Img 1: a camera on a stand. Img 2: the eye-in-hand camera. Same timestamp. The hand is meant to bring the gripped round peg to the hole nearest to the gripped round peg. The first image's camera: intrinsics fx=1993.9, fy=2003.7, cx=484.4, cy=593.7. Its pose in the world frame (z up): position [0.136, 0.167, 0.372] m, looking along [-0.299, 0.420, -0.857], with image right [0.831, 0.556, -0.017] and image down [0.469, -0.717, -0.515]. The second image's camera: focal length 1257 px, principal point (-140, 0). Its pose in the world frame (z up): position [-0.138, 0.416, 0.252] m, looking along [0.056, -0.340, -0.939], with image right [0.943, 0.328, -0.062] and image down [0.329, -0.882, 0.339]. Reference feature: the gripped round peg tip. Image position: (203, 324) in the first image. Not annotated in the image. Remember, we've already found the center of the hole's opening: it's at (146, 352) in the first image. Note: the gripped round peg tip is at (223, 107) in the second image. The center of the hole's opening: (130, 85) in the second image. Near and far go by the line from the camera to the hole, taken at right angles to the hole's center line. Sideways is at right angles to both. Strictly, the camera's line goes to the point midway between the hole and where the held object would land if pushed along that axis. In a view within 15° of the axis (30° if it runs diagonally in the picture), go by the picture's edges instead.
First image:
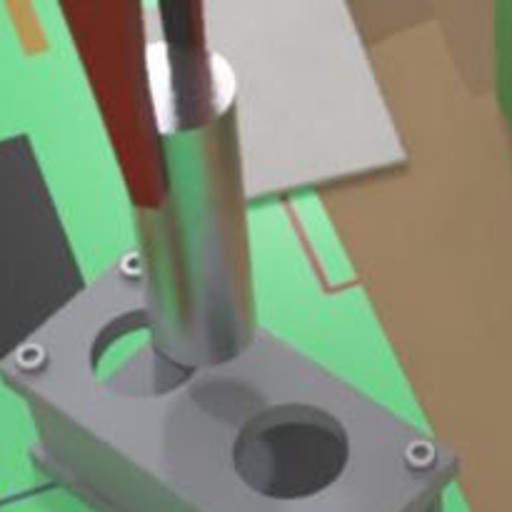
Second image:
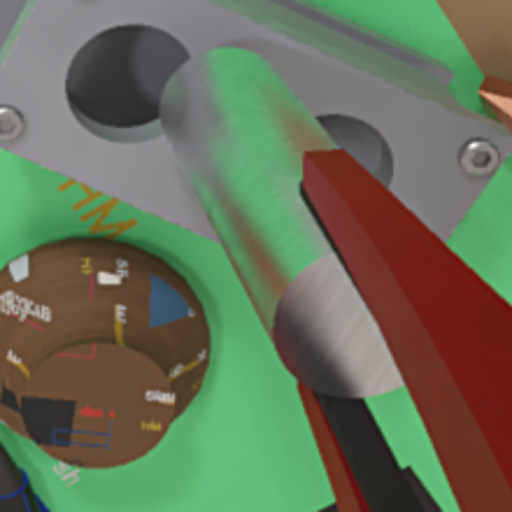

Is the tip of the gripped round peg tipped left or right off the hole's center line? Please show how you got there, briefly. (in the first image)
Tip at (203, 324)
50 mm back along its center line: (180, 151)
If it were straight, that would be at (166, 152)
The difference has a component of 14.2 px right
At about 5.46 px/mm, that's 14.2 / 5.46 = 2.6 mm
Its rear end leans asin(2.6 / 50) = 3° that way, so its tip points left
So: Left
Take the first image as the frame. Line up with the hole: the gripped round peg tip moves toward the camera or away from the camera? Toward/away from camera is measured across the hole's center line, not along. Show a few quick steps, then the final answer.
The first image: tip at (203, 324), hole at (146, 352)
The second image: tip at (223, 107), hole at (130, 85)
Let g be the gap along the axis, d the offset away from the first image's camera, and s the offset to the right in the first image
s ≈ 12.9 mm
In the first image it looks 2.8 mm out along the axis: 0.63 g + 0.77 d - 0.02 s = 2.8
In the second image it looks 8.5 mm out along the axis: 0.42 g - 0.9 d - 0.13 s = 8.5
Solving: g = 11.9 mm, d = -5.8 mm
So: Away
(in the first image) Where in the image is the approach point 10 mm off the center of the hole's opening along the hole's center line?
(138, 322)
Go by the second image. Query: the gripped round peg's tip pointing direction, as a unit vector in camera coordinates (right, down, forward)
[0.01, -0.32, 0.95]
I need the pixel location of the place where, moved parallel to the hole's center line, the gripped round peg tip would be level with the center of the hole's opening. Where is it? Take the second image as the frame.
(209, 79)
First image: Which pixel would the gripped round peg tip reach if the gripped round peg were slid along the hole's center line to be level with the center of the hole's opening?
(211, 359)
